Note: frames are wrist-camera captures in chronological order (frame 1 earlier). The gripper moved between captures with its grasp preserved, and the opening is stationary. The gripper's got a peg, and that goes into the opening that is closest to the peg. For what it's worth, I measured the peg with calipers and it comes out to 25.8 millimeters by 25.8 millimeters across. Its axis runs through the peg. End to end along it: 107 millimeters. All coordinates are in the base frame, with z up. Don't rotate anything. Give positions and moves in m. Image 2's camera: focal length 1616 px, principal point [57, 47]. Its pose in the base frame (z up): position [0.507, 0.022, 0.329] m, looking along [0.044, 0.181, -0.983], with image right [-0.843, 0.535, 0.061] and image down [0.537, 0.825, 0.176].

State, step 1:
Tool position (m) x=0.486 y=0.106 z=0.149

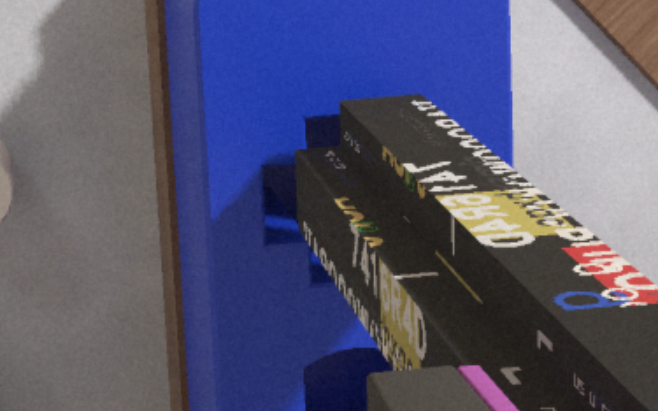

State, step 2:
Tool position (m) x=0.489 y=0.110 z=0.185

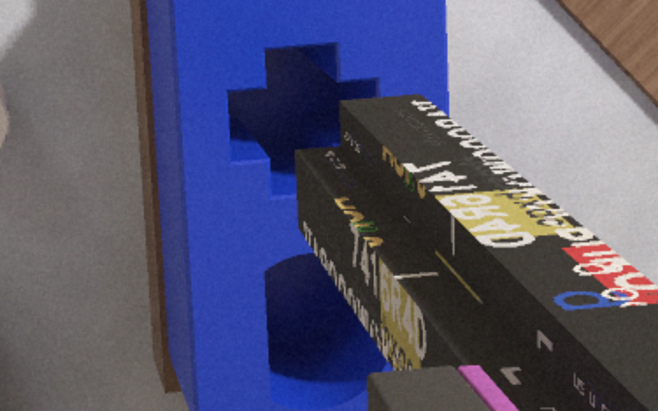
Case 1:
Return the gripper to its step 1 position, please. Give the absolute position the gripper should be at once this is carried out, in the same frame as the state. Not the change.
x=0.486 y=0.106 z=0.149

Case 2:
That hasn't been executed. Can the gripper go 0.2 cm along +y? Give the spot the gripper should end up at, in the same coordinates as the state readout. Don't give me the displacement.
x=0.489 y=0.112 z=0.185
